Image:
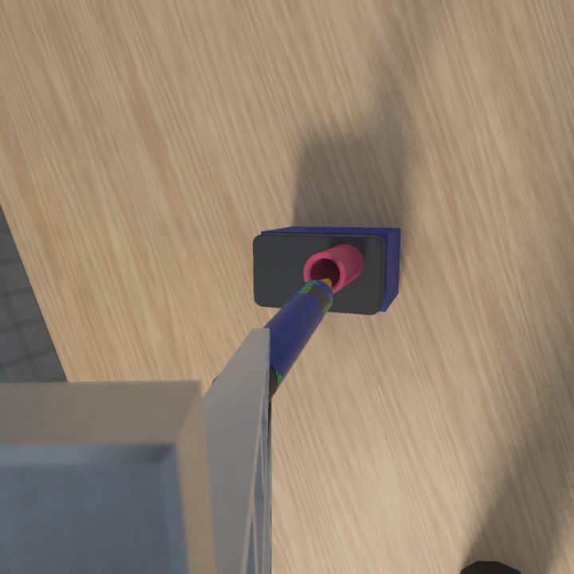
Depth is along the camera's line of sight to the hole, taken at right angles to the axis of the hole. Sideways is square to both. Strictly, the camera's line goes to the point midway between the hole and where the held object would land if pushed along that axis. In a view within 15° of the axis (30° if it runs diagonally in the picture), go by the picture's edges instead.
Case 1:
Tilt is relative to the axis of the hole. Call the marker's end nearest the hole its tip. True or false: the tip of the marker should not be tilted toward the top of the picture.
True
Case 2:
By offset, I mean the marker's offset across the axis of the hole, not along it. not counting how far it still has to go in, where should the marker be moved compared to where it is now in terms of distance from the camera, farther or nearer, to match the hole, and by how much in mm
farther, 2.4 mm
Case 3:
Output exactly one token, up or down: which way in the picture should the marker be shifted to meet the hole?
up
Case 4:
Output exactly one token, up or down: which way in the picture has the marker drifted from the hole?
down
